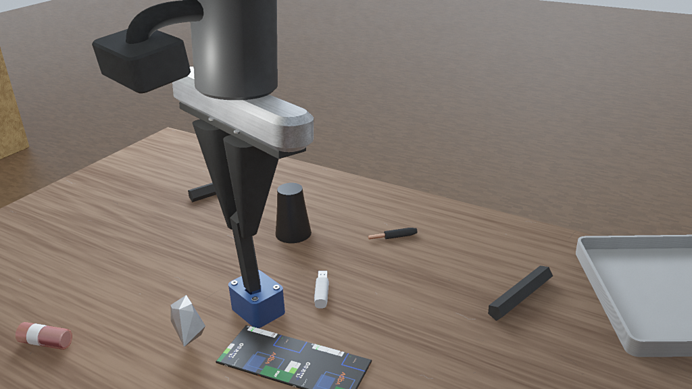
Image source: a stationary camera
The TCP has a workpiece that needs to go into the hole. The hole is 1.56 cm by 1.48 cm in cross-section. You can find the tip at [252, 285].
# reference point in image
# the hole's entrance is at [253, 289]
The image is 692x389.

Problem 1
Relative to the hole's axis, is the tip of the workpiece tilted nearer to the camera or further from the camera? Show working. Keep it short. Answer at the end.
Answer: If it were straight, the workpiece would be seen about 54° from end-on
It's seen about 43° from end-on
Its rear end leans 54 - 43 = 11° nearer to the camera, so its tip points further from the camera
=> further
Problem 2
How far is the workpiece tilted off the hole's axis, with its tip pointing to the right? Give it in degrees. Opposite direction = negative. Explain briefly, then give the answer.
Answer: Tip at [252, 285]
50 mm back along its center line: [245, 245]
If it were straight, that would be at [247, 237]
The difference has a component of 2.6 px to the left
At about 1.22 px/mm, that's 2.6 / 1.22 = 2.1 mm
Its rear end leans asin(2.1 / 50) = 2° that way, so its tip points to the right
=> 2
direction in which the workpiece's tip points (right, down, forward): [0.03, 0.76, 0.65]
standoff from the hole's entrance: 2.7 mm
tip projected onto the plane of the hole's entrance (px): [253, 288]
